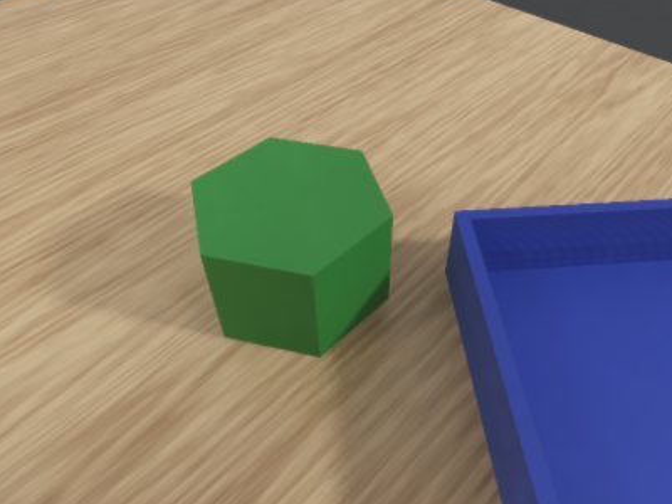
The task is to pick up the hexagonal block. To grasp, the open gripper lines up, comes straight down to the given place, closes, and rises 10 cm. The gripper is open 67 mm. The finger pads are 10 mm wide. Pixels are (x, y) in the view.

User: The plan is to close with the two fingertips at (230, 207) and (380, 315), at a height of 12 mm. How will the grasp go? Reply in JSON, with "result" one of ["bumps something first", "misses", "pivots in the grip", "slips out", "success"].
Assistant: {"result": "success"}
